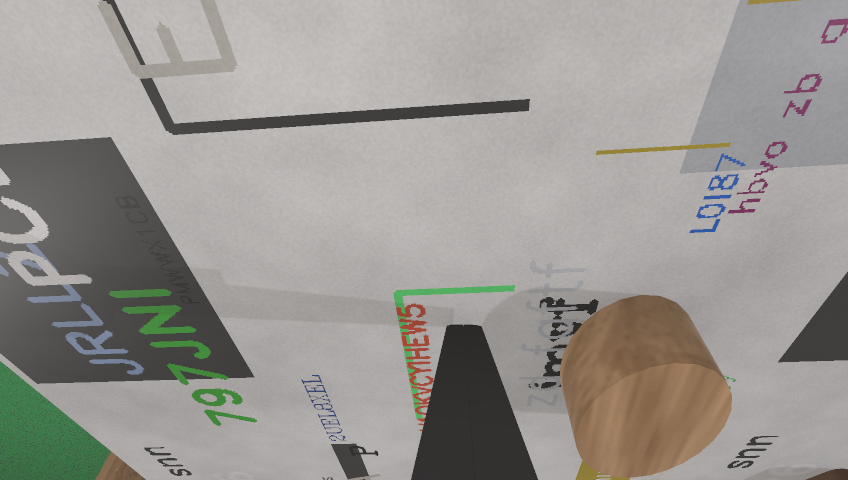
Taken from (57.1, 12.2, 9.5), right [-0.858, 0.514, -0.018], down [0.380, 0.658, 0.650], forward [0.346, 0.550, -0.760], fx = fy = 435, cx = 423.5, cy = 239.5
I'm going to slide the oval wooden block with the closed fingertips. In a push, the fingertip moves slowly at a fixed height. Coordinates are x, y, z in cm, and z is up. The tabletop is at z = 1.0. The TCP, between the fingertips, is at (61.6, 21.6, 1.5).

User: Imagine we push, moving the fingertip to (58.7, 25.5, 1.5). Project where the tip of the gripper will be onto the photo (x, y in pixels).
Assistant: (599, 369)

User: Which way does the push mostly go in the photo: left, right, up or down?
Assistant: right

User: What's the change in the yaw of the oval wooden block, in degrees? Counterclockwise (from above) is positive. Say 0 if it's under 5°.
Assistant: 0
